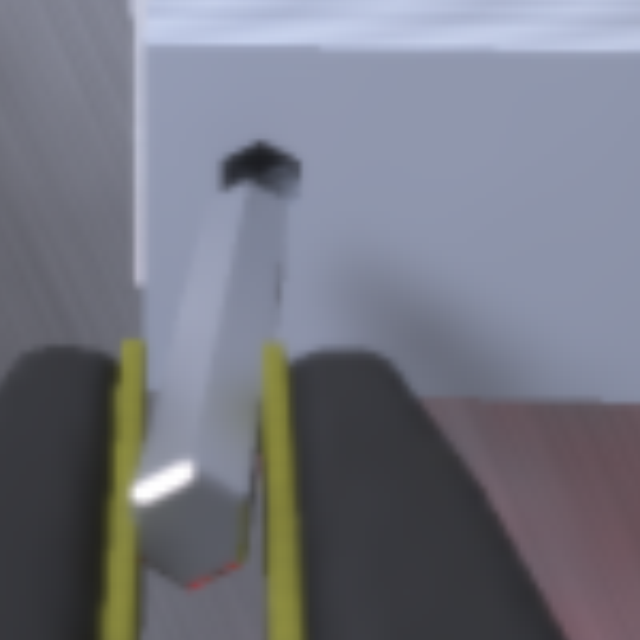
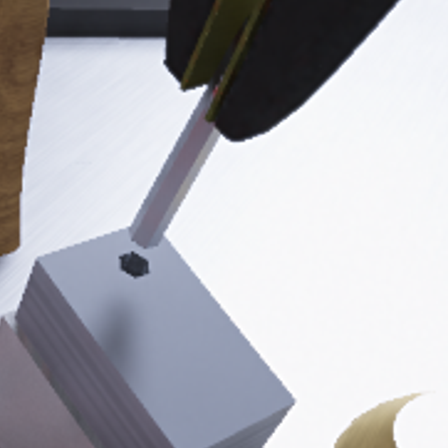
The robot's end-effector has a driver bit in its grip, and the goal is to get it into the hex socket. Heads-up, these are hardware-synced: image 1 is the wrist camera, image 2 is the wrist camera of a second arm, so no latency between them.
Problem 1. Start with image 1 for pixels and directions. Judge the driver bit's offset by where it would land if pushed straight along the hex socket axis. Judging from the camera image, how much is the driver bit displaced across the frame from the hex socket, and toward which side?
0.9 mm toward the left
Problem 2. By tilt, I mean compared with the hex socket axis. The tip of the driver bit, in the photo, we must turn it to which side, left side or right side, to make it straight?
left
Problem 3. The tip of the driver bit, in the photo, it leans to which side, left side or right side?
right
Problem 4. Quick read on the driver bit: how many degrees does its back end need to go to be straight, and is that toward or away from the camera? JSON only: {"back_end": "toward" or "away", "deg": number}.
{"back_end": "away", "deg": 11}
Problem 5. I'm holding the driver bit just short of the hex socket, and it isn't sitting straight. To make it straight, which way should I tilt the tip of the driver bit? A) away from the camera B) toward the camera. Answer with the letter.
B
